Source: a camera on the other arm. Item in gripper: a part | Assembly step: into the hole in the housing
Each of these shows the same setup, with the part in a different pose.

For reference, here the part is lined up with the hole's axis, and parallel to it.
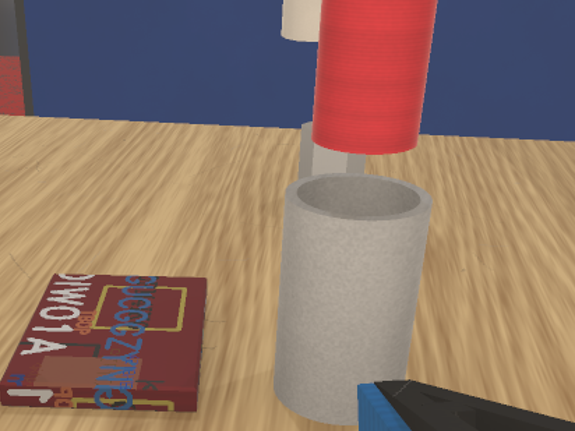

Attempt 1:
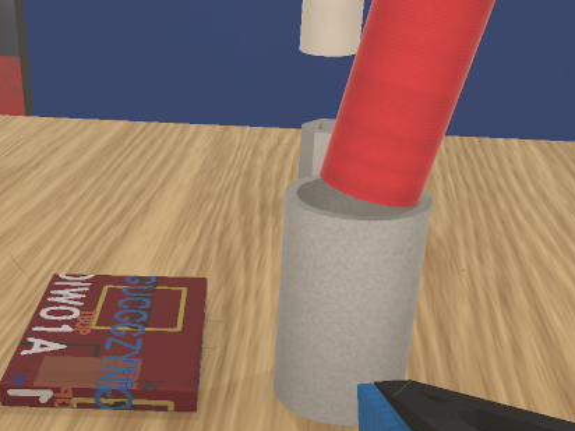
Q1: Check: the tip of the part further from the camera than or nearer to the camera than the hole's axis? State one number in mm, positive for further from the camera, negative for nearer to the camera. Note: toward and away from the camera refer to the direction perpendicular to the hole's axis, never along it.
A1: -1
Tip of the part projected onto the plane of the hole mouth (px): (367, 197)
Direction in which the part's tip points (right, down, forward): [-0.21, 0.85, 0.49]

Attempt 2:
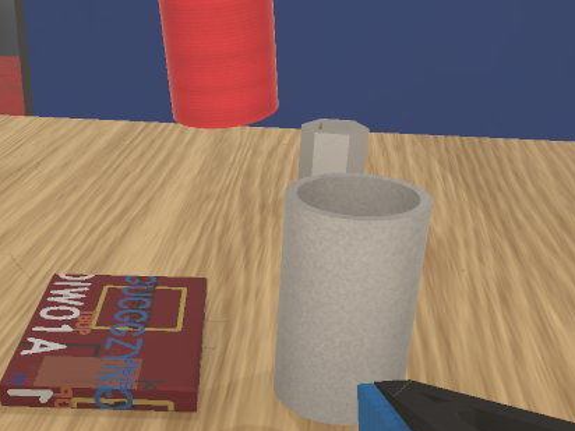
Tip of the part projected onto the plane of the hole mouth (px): (223, 192)
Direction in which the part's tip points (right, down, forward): [0.11, 0.82, 0.56]

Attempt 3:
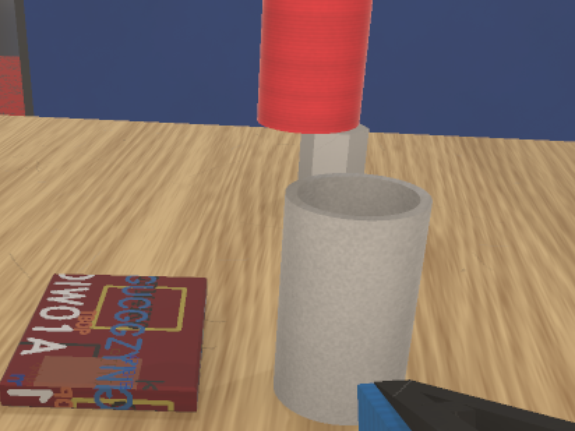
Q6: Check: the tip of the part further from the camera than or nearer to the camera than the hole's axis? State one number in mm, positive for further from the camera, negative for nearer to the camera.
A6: 4
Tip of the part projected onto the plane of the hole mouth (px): (303, 184)
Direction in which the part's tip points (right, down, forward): [-0.01, 0.88, 0.48]

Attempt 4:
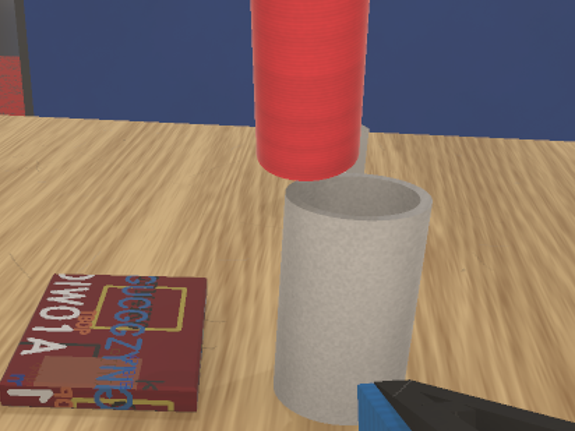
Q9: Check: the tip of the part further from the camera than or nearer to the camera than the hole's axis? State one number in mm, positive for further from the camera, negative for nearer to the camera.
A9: 1
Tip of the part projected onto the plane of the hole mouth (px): (304, 190)
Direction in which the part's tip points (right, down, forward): [0.09, 0.70, 0.71]

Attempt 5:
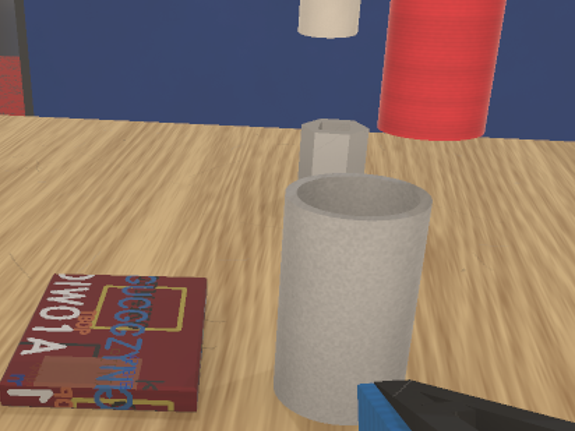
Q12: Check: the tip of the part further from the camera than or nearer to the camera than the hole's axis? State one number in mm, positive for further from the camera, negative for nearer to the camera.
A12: 5
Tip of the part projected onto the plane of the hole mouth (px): (420, 190)
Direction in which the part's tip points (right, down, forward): [0.00, 0.89, 0.45]

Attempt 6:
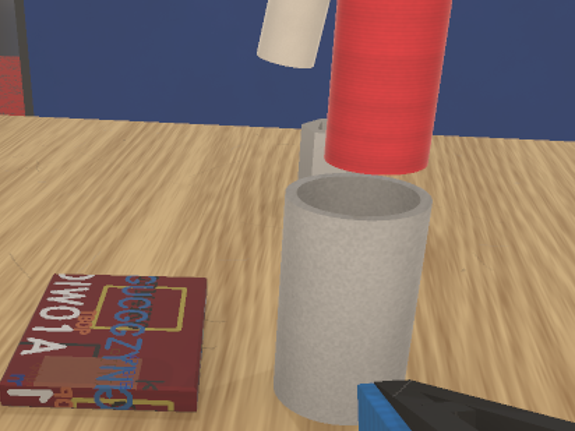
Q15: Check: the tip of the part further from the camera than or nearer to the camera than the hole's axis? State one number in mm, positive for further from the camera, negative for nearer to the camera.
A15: 2
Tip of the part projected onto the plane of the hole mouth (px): (371, 192)
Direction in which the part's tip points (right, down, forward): [0.00, 0.88, 0.48]

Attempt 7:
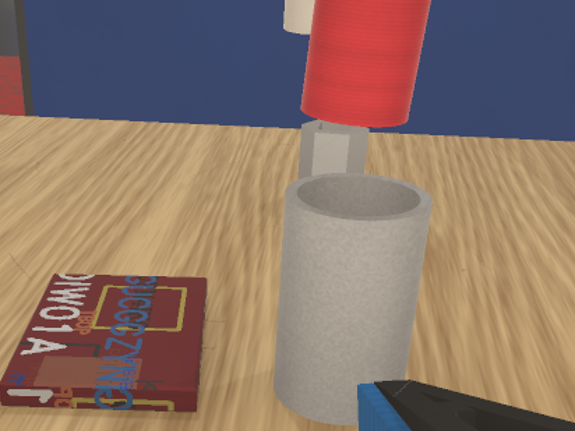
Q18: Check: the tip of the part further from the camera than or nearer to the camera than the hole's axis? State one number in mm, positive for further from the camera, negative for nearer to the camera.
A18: -1
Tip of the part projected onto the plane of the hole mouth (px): (345, 195)
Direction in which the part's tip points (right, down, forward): [-0.06, 0.87, 0.48]
